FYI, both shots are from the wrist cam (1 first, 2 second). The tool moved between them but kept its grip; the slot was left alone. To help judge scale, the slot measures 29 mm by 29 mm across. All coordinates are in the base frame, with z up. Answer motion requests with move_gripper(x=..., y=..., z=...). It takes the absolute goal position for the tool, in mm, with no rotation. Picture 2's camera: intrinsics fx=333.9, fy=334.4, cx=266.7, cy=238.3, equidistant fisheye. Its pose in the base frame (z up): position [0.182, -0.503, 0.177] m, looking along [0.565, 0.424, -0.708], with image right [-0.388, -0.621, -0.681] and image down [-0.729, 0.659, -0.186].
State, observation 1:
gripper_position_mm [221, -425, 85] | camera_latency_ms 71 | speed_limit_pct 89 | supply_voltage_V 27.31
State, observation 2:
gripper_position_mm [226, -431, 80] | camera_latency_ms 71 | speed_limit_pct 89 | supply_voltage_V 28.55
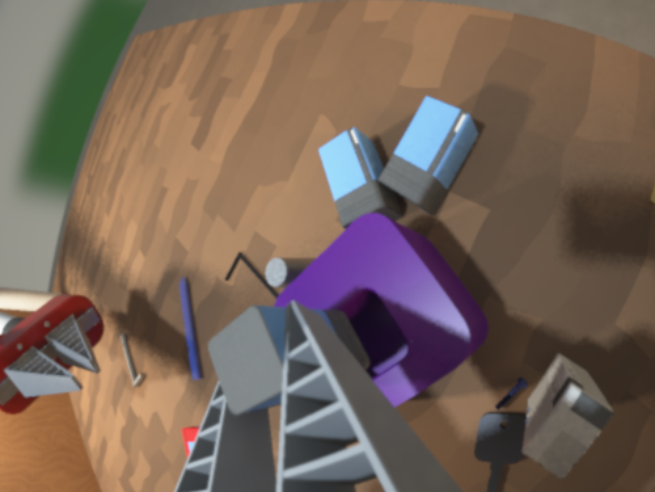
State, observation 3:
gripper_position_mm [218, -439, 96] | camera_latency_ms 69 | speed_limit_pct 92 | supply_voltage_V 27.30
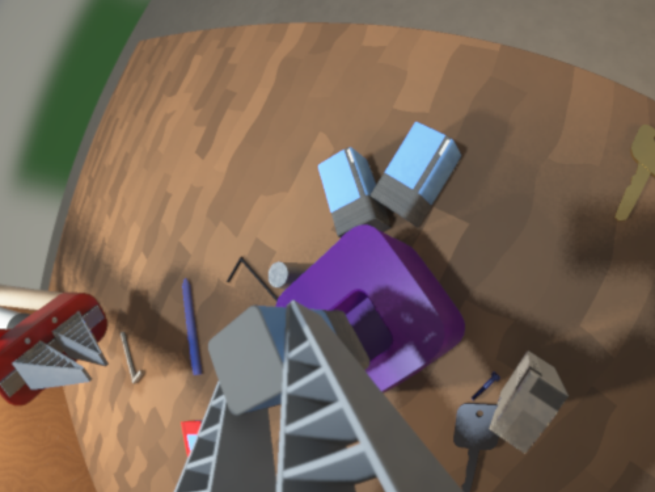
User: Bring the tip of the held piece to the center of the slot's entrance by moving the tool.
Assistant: move_gripper(x=224, y=-442, z=79)
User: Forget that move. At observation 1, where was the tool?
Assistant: [221, -425, 85]
